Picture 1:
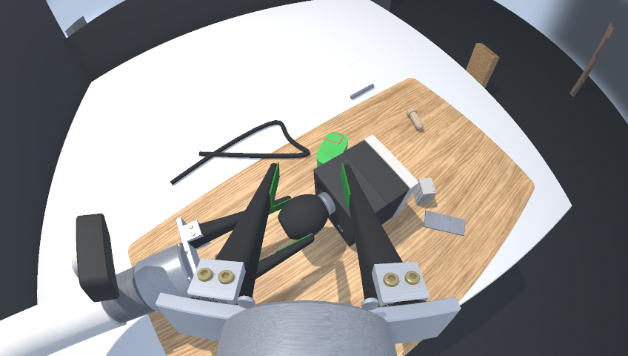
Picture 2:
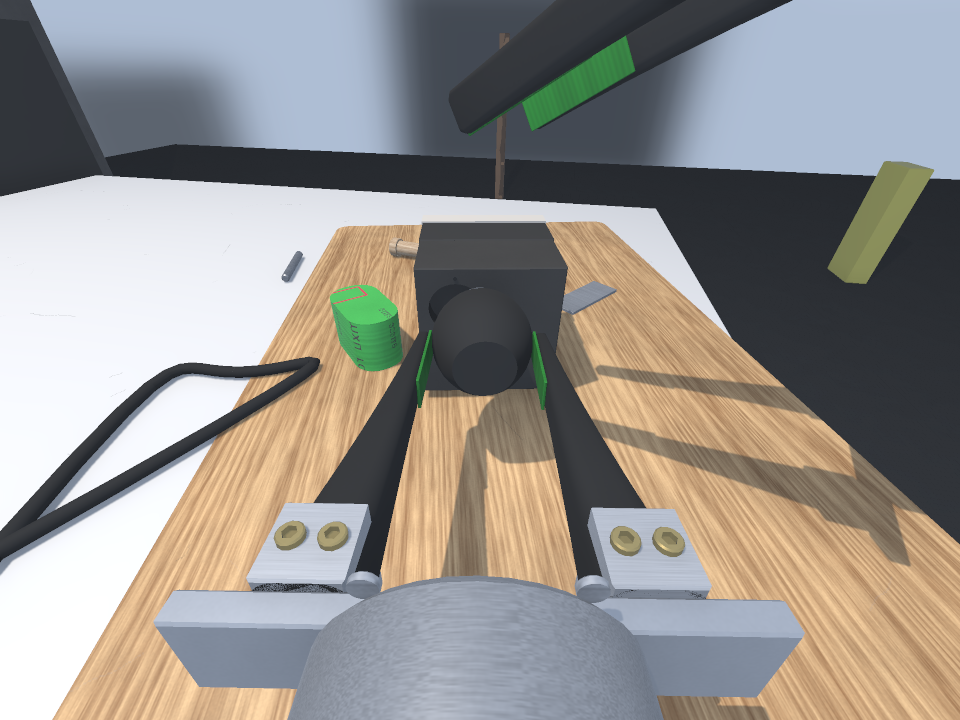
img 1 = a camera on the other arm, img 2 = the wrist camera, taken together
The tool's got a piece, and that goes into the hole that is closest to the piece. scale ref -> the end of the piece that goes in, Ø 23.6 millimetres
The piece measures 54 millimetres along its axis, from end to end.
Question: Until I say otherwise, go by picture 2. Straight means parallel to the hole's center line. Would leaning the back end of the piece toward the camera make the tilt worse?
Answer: Yes

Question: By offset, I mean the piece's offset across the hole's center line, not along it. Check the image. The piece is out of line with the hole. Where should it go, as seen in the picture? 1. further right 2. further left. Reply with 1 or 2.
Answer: 2
